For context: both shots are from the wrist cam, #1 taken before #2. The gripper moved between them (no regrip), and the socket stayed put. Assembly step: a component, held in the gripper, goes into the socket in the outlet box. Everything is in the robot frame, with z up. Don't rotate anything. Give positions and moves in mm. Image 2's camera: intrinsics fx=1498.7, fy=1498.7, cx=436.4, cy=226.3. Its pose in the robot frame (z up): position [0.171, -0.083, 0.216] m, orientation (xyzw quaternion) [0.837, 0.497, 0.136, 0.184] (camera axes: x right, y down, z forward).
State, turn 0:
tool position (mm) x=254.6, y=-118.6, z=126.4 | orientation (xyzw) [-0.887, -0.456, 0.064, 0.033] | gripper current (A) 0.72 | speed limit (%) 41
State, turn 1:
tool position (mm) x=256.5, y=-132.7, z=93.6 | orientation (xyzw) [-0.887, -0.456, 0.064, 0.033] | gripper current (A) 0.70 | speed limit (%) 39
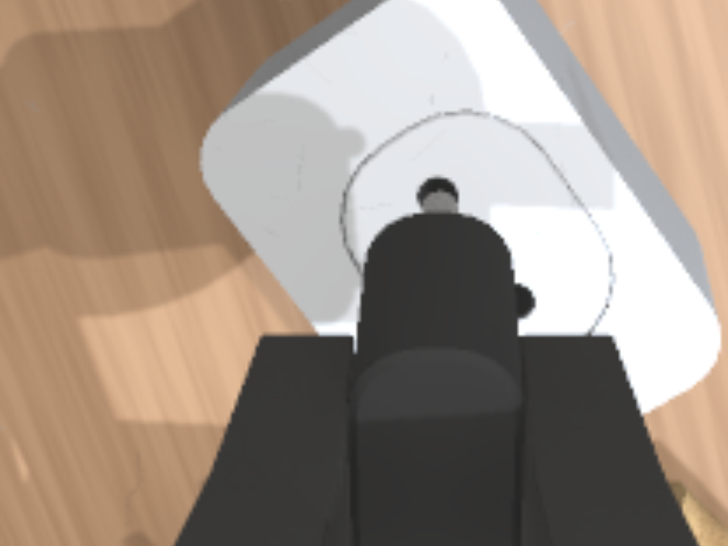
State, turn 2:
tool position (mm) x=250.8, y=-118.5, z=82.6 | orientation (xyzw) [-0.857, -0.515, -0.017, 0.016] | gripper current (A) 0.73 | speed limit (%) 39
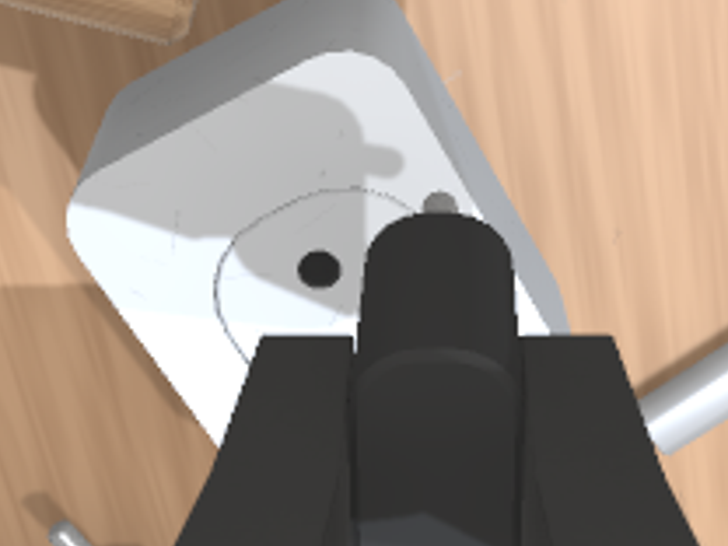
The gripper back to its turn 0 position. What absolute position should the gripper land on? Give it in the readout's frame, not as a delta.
x=254.6, y=-118.6, z=126.4
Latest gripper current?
0.73 A
